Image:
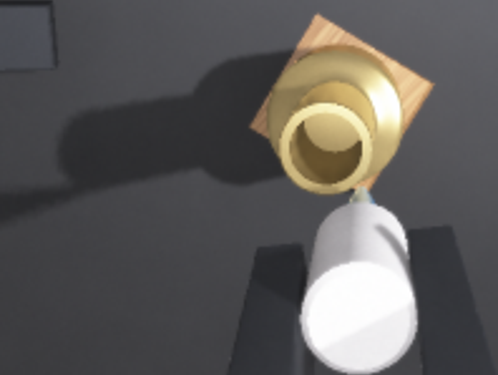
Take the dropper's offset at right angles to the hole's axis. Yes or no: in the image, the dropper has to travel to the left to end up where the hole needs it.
Yes
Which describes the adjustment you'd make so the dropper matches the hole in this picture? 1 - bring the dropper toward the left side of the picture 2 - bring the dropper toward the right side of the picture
1
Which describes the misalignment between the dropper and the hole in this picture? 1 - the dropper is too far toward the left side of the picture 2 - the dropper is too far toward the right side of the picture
2
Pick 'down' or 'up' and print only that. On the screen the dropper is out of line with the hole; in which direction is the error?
down
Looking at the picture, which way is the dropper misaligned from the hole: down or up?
Down
